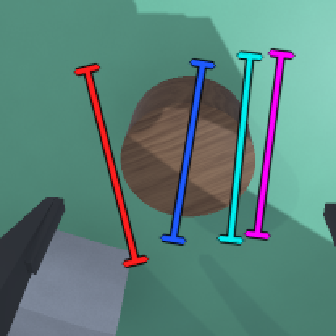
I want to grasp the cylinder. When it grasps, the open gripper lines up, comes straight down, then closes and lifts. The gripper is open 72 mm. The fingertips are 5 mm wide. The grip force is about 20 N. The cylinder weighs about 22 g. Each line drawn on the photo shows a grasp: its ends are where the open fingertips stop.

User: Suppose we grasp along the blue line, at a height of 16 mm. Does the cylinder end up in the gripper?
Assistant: Yes
